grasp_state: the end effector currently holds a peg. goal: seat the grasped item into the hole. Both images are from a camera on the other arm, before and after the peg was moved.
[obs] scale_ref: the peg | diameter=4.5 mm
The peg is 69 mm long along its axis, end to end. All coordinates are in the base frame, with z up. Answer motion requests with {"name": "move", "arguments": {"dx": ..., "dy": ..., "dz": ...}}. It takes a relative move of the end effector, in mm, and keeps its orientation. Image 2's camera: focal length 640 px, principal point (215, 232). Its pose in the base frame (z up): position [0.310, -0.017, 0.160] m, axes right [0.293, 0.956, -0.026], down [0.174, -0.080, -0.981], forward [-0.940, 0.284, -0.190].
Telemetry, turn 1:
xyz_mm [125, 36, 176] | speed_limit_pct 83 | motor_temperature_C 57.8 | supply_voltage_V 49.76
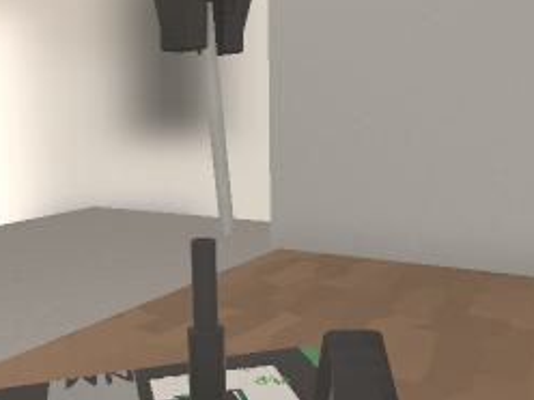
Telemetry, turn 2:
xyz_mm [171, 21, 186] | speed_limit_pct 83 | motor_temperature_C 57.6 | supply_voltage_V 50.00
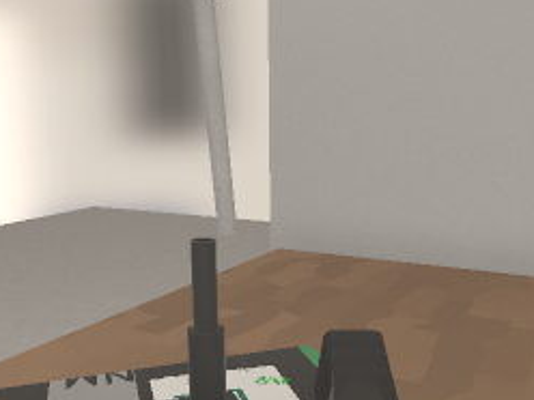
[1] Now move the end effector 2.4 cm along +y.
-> {"name": "move", "arguments": {"dx": 0, "dy": 24, "dz": 0}}
